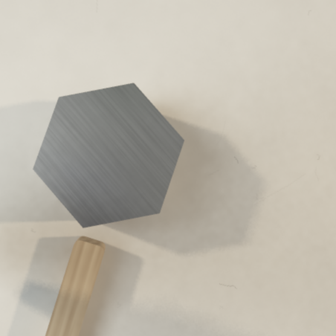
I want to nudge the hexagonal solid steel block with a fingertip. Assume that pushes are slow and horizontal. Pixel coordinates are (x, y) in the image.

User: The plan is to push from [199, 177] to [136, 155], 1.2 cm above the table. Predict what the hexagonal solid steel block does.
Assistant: It slides, and turns counterclockwise by about 15° (seen from above).
